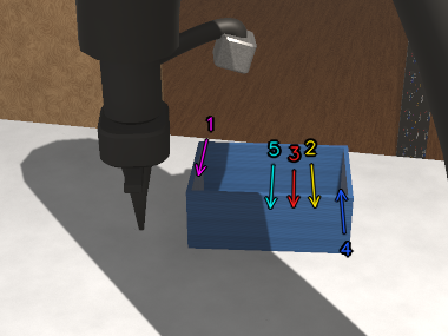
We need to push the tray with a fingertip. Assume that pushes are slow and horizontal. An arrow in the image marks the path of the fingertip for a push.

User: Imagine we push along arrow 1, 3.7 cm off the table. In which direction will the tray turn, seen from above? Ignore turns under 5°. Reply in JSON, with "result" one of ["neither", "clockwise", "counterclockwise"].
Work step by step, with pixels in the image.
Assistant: The push goes from (206, 139) to (198, 174).
In the image, it goes mostly down.
The center of mass is at (270, 201). Projected to the push's height, it's at (270, 184).
The push's line passes left of the center of mass.
Pushing down, left of the center of mass, turns it counterclockwise.
Answer: {"result": "counterclockwise"}
